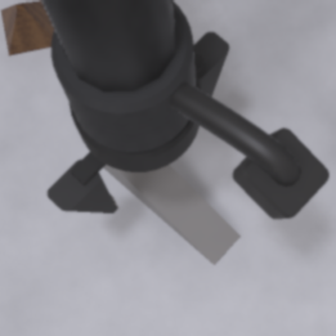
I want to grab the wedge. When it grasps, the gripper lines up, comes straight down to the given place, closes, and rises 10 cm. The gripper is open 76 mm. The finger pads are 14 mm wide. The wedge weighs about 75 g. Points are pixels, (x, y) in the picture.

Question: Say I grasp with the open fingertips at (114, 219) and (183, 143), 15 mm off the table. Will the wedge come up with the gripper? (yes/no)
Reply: yes
